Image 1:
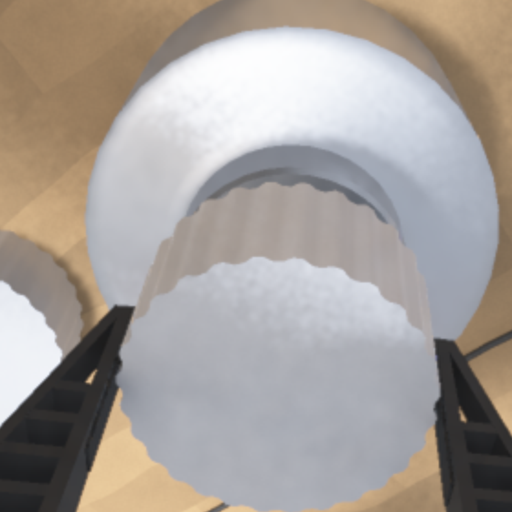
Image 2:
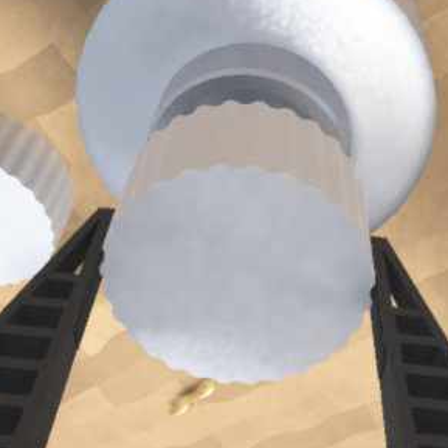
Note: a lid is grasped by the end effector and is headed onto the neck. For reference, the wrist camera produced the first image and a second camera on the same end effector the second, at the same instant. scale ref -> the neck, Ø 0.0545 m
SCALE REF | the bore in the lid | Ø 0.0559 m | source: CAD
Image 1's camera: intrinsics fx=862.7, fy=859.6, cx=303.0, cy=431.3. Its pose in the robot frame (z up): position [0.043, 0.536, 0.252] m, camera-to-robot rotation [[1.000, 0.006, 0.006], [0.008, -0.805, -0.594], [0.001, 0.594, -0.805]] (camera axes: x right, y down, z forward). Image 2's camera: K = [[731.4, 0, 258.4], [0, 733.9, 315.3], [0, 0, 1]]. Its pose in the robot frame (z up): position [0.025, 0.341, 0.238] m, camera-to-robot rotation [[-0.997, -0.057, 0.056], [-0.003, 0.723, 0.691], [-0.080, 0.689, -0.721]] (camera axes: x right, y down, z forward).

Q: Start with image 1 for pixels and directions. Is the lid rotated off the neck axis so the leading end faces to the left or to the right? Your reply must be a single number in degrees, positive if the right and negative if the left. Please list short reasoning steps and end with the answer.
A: Leading end at (286, 315)
20 mm back along its center line: (280, 371)
If it were straight, that would be at (284, 366)
The difference has a component of 4.0 px to the left
At about 5.19 px/mm, that's 4.0 / 5.19 = 0.8 mm
Its rear end leans asin(0.8 / 20) = 2° that way, so its leading end points to the right
Answer: 2
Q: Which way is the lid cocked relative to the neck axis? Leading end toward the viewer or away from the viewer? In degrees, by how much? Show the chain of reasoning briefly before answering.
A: Leading end at (286, 315)
20 mm back along its center line: (280, 371)
If it were straight, that would be at (284, 366)
The difference has a component of 5.7 px away from the viewer
At about 4.39 px/mm, that's 5.7 / 4.39 = 1.3 mm
Its rear end leans asin(1.3 / 20) = 4° that way, so its leading end points toward the viewer
Answer: toward, 4 degrees
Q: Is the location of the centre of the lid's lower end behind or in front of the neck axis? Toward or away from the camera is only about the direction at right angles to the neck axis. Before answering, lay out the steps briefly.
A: Image 1: leading end at (286, 315), neck at (291, 285)
Image 2: leading end at (244, 215), neck at (247, 168)
Let g be the gap along the axis, d the offset away from image 1's camera, and s the offset to the right in image 1
s ≈ -1.0 mm
In image 1 it looks 6.3 mm out along the axis: 0.45 g + 0.89 d = 6.3
In image 2 it looks 11.2 mm out along the axis: 0.54 g - 0.83 d + 0.1 s = 11.2
Solving: g = 17.9 mm, d = -2.0 mm
Answer: in front
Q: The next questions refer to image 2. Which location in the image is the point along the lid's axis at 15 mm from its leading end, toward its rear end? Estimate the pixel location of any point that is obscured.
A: (240, 249)
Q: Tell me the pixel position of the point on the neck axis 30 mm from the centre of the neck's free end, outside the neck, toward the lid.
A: (235, 238)
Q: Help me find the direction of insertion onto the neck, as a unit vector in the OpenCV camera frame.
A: [0.08, -0.69, 0.72]
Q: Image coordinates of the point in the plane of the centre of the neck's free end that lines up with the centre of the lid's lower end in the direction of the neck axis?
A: (250, 175)
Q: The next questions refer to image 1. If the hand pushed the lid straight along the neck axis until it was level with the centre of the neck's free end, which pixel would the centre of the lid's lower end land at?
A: (287, 277)
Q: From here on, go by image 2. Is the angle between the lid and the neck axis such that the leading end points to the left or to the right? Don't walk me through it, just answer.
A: left
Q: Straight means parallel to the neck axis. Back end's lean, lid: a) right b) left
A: a
